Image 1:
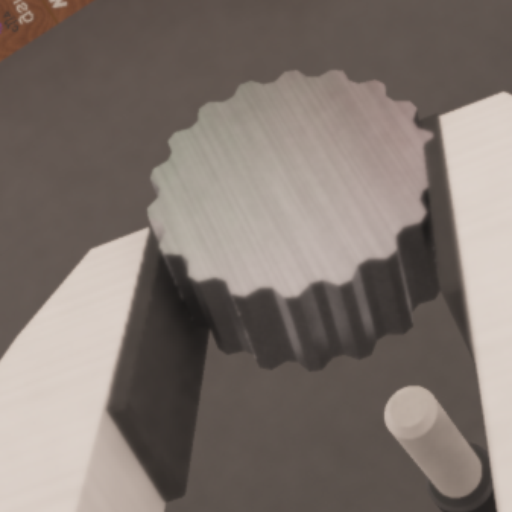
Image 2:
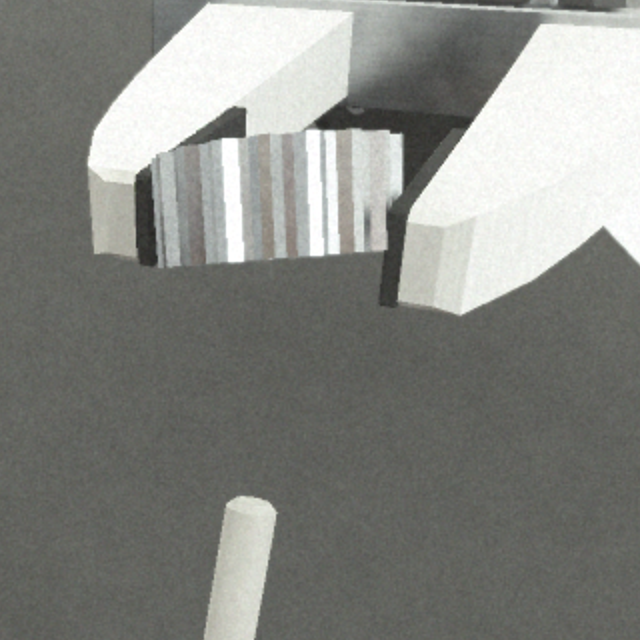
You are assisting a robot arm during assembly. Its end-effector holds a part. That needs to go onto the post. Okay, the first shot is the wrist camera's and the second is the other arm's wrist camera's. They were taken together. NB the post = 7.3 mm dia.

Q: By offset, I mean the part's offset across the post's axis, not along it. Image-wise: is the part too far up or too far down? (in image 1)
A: Too far up

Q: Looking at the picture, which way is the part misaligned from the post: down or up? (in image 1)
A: Up

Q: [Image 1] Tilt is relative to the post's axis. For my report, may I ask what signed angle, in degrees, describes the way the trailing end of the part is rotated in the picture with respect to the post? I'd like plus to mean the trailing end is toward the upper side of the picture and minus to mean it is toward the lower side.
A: +7°

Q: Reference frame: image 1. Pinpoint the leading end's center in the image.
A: x=313, y=251

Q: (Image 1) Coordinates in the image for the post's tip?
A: x=408, y=408

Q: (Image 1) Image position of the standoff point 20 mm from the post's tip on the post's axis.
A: x=357, y=343

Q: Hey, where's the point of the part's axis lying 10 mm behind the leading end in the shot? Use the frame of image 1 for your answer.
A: x=297, y=196

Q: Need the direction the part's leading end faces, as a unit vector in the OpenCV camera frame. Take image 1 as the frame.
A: [0.17, 0.69, 0.71]

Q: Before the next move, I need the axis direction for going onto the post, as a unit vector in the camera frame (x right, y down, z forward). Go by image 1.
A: [0.34, 0.57, 0.75]

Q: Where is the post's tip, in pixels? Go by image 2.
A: x=252, y=501

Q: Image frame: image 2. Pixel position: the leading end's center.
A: x=279, y=258

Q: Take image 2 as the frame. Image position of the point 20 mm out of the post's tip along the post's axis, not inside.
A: x=276, y=361

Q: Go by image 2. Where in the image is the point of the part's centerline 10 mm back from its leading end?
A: x=276, y=178

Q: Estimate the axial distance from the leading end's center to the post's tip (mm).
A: 33 mm

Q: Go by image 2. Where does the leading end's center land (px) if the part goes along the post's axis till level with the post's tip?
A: x=237, y=506

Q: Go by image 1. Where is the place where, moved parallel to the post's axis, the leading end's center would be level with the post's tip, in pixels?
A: x=402, y=372

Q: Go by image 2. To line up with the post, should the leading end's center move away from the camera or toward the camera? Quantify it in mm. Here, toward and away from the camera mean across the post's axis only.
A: Away, 5 mm

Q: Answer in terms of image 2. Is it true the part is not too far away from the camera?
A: Yes
